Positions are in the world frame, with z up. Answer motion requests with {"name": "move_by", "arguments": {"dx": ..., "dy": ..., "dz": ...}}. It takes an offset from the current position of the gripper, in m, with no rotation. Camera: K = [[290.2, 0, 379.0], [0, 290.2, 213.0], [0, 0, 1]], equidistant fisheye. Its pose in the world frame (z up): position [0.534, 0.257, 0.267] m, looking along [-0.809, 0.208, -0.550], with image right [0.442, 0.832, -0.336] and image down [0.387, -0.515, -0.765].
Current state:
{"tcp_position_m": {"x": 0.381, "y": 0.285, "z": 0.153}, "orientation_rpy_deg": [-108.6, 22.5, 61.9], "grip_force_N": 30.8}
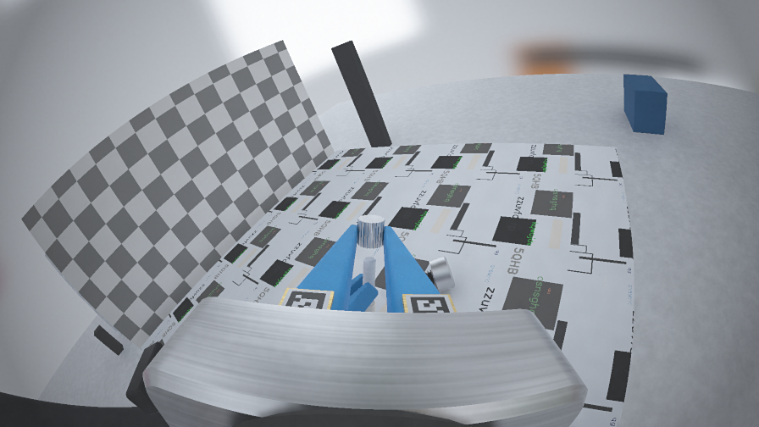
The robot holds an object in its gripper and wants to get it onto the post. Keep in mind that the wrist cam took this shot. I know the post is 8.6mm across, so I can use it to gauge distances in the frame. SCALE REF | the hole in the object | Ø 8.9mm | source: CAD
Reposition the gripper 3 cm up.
{"name": "move_by", "arguments": {"dx": 0.000, "dy": 0.000, "dz": 0.030}}
